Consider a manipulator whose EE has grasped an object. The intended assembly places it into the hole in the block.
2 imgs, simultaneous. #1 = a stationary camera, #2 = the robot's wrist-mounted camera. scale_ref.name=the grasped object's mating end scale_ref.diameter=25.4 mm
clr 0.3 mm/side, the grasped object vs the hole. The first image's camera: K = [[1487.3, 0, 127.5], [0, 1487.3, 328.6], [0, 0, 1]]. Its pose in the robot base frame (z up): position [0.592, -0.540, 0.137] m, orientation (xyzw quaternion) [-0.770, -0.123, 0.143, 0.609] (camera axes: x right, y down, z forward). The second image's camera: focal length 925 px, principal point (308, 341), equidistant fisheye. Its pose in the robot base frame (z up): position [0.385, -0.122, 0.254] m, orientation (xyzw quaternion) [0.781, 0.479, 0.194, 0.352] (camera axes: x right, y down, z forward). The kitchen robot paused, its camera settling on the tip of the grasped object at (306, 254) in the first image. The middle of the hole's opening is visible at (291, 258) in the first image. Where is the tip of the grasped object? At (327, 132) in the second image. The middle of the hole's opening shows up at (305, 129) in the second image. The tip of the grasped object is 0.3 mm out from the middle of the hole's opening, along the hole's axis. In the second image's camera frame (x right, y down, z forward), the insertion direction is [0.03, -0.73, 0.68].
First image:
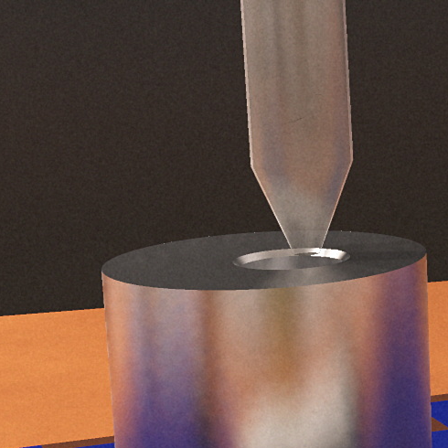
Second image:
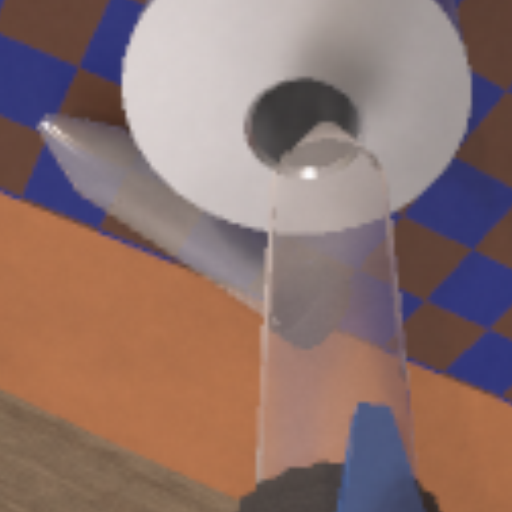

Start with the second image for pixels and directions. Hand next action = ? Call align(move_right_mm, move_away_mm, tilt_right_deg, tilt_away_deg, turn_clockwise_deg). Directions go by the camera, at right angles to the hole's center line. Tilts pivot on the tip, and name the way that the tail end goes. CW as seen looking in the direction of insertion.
align(-5.2, -0.4, -2, 3, 0)
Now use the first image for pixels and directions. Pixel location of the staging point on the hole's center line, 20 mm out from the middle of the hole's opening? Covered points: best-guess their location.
(287, 178)
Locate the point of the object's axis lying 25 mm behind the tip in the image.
(301, 154)
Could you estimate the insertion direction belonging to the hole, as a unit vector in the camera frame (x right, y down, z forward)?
[0.07, 0.97, 0.22]
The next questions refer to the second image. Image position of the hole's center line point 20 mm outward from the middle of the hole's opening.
(301, 180)
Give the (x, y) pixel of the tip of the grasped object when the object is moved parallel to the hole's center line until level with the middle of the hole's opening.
(327, 132)
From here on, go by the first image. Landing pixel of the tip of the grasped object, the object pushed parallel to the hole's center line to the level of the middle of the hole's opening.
(307, 255)
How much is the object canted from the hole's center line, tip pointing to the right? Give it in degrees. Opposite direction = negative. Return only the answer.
+1
